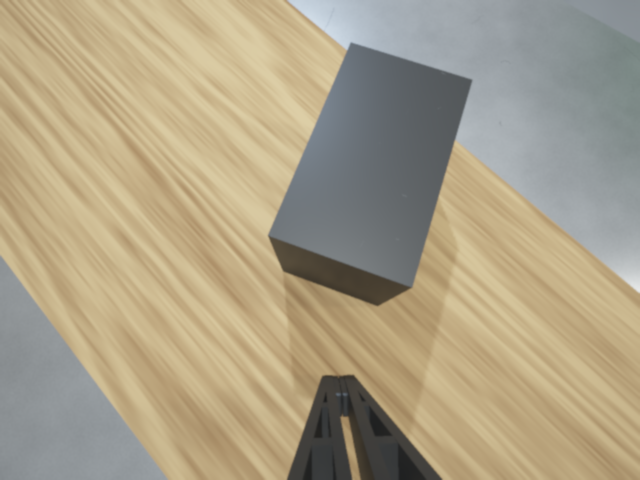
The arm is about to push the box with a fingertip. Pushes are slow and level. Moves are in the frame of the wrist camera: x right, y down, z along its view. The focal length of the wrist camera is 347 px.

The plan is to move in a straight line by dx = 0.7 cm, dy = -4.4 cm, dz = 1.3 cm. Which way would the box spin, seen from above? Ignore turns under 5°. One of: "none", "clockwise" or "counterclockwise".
none

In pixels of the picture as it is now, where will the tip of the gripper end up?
[351, 270]

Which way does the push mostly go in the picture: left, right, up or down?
up

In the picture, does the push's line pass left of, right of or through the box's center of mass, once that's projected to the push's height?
Through it

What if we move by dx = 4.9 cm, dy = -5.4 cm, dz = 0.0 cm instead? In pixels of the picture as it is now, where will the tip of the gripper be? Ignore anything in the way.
[461, 247]

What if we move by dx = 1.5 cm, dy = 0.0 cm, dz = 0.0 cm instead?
[376, 385]
